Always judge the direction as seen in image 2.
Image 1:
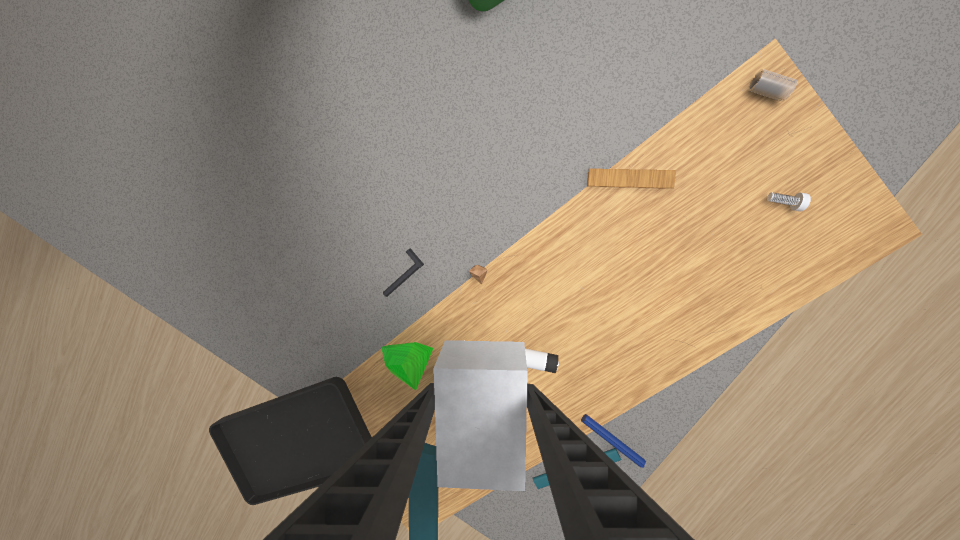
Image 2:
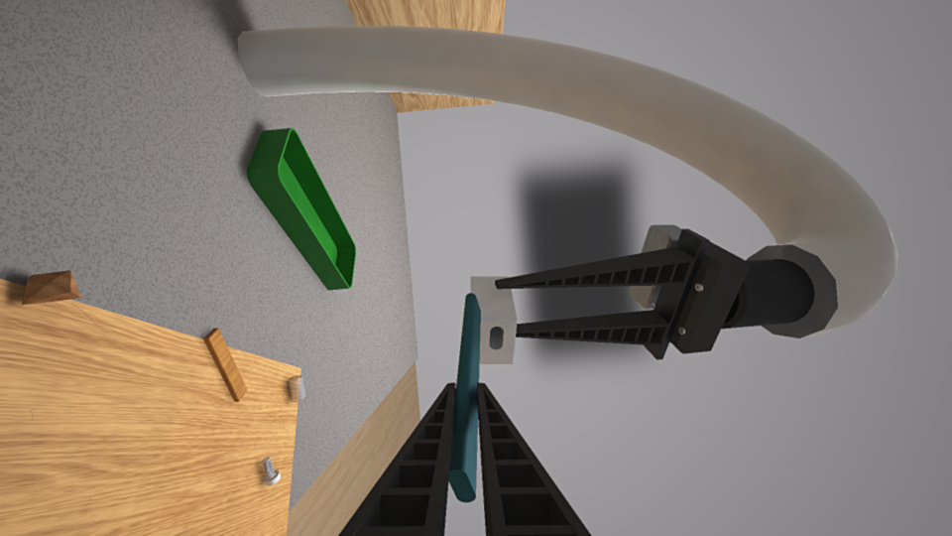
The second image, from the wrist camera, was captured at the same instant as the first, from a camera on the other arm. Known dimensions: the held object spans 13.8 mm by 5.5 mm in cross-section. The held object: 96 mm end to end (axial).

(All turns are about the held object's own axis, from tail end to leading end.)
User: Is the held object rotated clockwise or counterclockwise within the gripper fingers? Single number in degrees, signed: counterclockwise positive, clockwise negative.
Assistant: 17
